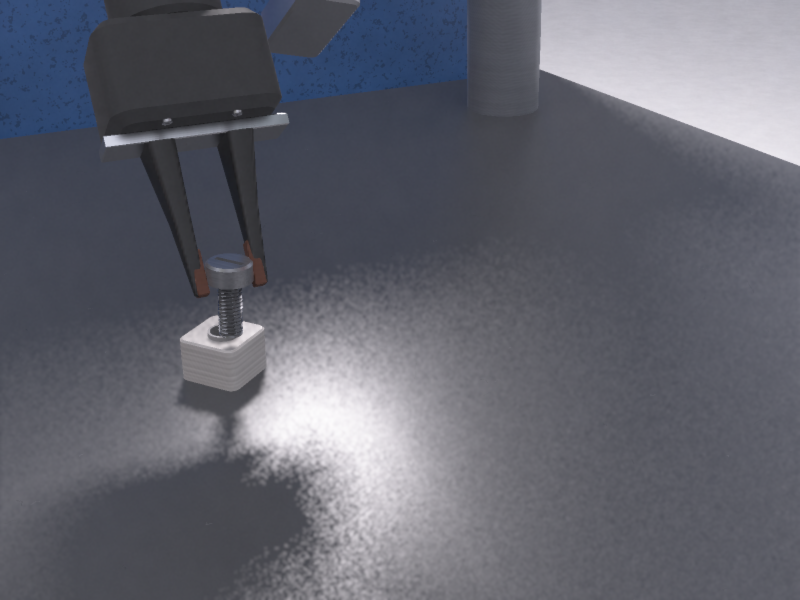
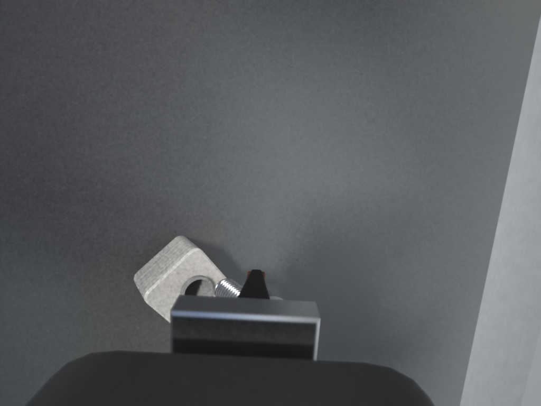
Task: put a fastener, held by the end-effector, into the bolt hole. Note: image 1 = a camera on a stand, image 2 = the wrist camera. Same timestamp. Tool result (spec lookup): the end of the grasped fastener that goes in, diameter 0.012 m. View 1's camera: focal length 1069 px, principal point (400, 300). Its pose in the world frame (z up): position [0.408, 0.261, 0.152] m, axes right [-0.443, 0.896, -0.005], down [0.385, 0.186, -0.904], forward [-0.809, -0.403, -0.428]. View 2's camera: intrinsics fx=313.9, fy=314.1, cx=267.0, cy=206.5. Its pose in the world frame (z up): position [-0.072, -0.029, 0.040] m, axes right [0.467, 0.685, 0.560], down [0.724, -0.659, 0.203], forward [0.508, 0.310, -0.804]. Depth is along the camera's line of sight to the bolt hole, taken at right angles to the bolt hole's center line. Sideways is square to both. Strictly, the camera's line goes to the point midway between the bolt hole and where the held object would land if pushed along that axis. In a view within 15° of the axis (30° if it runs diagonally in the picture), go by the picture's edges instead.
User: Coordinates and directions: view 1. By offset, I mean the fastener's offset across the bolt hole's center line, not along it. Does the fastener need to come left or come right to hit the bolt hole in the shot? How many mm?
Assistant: Left, 3.7 mm
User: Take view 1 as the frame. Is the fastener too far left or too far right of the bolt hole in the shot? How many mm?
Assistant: Right, 3.7 mm
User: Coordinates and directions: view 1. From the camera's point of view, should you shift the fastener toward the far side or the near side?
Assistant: The far side
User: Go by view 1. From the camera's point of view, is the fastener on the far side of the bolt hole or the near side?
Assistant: The near side
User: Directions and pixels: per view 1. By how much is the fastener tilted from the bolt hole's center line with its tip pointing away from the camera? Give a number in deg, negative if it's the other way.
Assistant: -1
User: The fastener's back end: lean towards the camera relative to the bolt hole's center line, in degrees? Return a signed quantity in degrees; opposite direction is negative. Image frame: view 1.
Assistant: -1
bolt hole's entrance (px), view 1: (223, 330)
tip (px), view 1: (231, 333)
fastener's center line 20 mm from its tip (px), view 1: (230, 296)
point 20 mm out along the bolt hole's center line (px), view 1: (220, 294)
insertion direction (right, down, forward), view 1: [0.00, 0.90, 0.43]
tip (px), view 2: (224, 289)
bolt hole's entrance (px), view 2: (197, 292)
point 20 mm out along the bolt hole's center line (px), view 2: (215, 312)
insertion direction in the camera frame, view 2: [-0.56, -0.20, 0.80]
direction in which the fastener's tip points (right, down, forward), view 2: [-0.55, -0.15, 0.82]
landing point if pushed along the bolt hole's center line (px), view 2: (221, 286)
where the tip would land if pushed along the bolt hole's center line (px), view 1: (231, 340)
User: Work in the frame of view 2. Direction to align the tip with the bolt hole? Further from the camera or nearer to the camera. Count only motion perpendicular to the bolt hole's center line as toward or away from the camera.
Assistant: nearer
